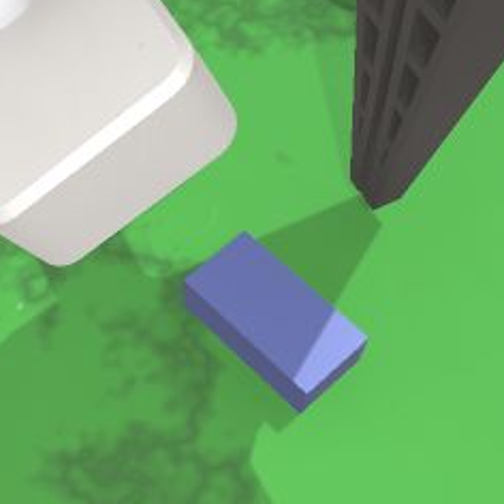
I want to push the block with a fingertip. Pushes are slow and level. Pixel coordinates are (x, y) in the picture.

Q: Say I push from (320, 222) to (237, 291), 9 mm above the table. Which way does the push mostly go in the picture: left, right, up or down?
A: left

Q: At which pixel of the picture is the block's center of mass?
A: (271, 320)

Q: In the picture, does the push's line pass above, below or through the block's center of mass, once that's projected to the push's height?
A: Above it

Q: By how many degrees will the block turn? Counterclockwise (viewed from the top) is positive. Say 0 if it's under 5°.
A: 36
